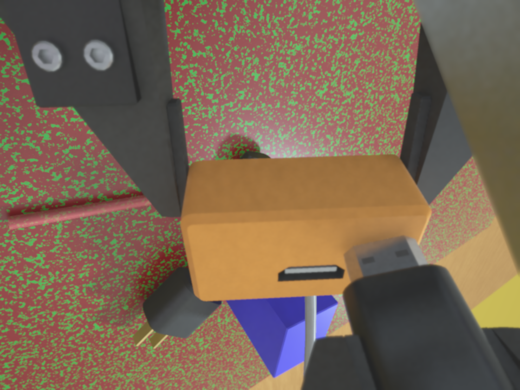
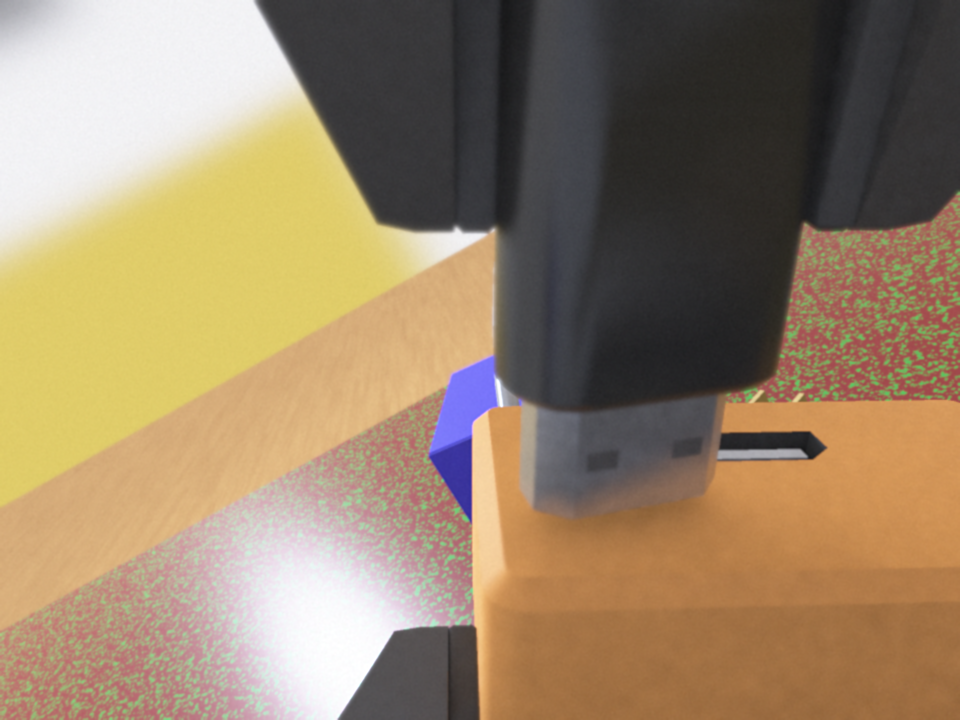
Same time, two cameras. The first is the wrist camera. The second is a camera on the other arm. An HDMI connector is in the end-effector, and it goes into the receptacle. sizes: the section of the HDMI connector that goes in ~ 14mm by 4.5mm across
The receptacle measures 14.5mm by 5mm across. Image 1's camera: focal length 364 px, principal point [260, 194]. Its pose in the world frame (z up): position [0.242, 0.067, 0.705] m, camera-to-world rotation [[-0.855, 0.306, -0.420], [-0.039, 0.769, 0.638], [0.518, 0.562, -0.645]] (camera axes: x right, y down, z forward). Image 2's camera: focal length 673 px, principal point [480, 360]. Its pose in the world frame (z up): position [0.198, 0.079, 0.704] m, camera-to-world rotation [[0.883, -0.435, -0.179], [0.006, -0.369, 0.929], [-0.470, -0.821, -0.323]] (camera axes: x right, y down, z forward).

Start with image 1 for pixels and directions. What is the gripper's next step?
Turn the HDMI connector 14.7 degrees clockwise, as seen from its rear end. Shift the HDMI connector 15 mm to the left and 5 mm away from the viewer. Then slide it straight in.
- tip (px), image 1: [378, 247]
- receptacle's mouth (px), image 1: [311, 273]
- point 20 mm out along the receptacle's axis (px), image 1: [330, 365]
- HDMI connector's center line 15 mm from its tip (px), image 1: [406, 315]
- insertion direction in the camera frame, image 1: [-0.05, -0.64, 0.77]
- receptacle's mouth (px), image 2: [740, 446]
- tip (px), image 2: [623, 492]
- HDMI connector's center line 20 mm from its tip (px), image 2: [651, 203]
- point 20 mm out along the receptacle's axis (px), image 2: [779, 206]
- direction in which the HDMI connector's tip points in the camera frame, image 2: [0.00, 0.93, 0.37]
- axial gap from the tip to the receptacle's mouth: 2 mm
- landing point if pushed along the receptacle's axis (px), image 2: [622, 512]
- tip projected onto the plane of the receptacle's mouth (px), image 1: [376, 241]
